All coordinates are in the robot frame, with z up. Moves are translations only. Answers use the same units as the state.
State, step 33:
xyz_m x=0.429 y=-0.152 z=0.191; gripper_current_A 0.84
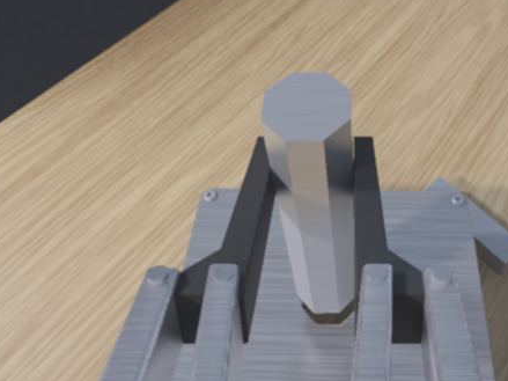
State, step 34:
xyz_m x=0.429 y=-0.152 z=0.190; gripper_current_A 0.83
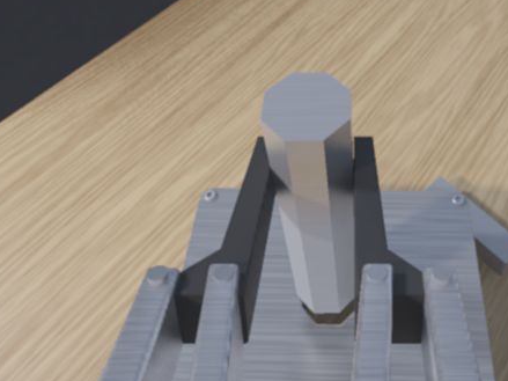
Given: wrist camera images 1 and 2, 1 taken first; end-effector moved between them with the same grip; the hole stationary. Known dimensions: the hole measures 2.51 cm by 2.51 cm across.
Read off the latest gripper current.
0.83 A

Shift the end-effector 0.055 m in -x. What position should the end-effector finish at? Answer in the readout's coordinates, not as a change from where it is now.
x=0.374 y=-0.152 z=0.190
